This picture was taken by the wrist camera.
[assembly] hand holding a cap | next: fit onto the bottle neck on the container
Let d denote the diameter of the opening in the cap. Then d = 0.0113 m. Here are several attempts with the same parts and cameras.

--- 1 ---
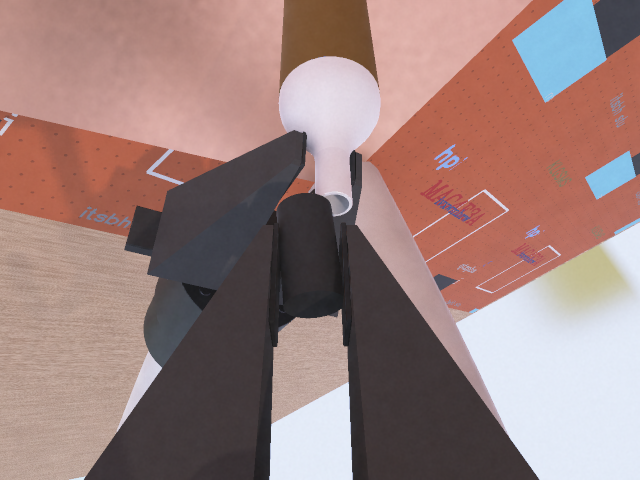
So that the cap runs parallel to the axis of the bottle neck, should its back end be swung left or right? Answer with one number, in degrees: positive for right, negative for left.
-5
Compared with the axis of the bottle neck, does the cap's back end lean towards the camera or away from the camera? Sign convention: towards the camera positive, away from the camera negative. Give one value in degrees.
-5
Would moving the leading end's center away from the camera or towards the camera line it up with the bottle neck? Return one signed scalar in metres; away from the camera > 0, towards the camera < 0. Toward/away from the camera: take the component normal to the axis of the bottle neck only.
-0.0005
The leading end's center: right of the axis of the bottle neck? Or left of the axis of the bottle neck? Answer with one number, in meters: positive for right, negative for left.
-0.0088
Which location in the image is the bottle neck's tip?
(334, 204)
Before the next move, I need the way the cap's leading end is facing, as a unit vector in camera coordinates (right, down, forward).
[-0.10, -0.83, 0.55]

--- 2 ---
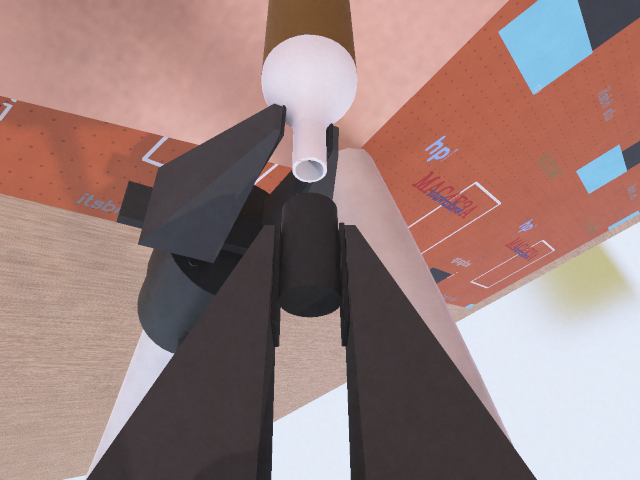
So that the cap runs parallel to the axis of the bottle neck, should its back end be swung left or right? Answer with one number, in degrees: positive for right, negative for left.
0
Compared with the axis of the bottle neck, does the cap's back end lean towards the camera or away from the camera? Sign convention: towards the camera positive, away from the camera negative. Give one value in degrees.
0
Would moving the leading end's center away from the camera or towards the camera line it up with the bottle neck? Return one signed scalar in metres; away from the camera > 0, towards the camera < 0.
-0.0001
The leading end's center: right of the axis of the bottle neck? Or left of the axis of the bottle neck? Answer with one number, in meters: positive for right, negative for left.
0.0000
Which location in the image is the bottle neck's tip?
(309, 170)
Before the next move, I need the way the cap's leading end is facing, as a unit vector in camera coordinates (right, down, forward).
[-0.01, -0.78, 0.62]
